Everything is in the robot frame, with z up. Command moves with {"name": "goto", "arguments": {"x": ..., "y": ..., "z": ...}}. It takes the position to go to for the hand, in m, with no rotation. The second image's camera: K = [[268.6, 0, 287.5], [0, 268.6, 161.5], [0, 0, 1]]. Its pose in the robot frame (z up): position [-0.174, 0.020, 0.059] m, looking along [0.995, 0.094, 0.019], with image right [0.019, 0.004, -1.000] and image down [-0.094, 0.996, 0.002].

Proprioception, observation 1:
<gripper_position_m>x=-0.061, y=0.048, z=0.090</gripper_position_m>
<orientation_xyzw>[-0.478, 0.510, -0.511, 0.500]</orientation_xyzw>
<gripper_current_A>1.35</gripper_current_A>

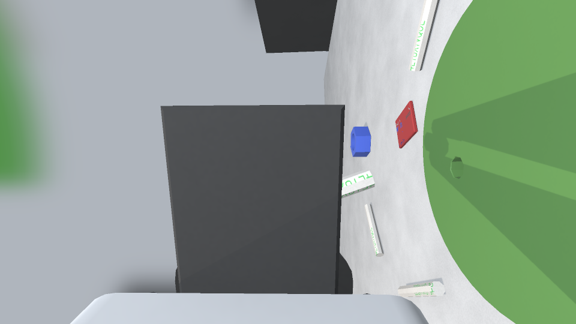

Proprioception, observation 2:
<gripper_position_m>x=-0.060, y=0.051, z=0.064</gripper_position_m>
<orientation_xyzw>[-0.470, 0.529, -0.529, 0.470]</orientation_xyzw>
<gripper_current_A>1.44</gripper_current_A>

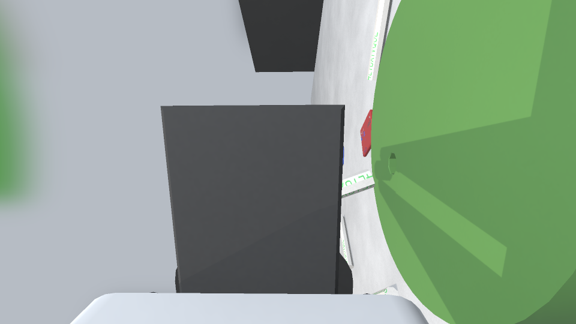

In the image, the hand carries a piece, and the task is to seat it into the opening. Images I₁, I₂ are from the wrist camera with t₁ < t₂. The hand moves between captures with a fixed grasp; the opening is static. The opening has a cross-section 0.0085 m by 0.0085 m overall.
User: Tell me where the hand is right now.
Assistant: x=-0.060, y=0.051, z=0.064
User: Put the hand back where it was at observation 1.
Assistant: {"name": "goto", "arguments": {"x": -0.061, "y": 0.048, "z": 0.090}}
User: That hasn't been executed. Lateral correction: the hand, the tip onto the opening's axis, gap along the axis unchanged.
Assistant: {"name": "goto", "arguments": {"x": -0.061, "y": 0.045, "z": 0.064}}
